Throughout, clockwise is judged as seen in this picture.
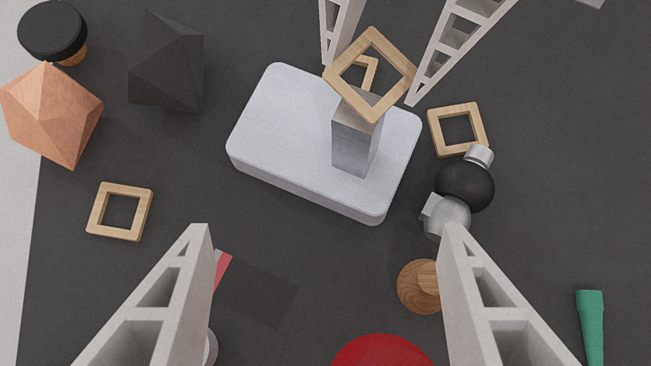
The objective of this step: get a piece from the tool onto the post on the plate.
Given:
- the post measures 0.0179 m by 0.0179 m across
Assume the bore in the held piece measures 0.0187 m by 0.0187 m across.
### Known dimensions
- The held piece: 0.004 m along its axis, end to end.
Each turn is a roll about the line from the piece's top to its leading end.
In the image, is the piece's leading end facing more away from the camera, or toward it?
away

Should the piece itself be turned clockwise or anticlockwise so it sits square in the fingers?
anticlockwise
